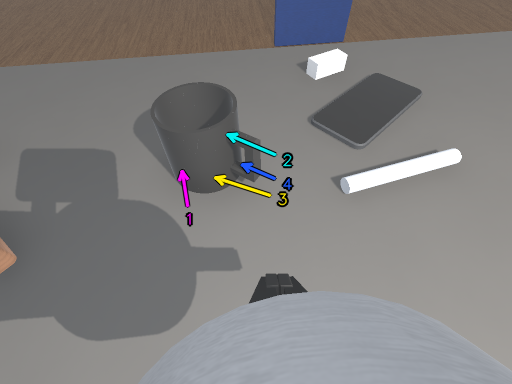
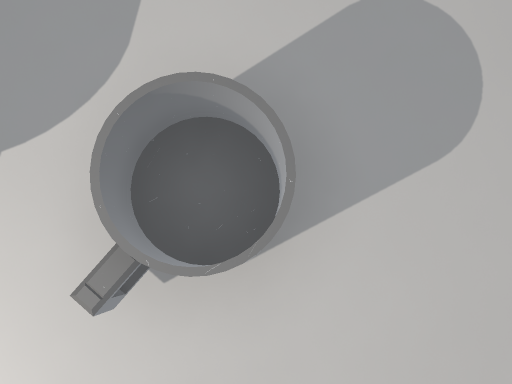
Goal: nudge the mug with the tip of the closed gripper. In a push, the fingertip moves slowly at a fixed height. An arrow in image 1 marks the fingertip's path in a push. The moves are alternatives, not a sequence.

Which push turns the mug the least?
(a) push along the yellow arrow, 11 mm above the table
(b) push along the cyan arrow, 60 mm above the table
(b)
